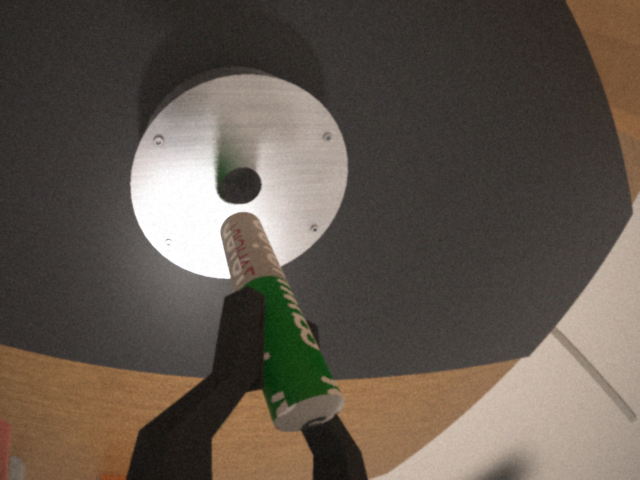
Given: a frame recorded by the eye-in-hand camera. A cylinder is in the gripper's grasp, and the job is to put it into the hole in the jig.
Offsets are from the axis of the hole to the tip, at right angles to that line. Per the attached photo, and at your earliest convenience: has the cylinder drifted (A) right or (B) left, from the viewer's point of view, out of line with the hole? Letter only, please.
B
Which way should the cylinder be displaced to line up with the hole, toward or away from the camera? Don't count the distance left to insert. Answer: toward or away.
toward
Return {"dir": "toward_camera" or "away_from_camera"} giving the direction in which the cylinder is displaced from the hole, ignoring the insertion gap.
{"dir": "away_from_camera"}
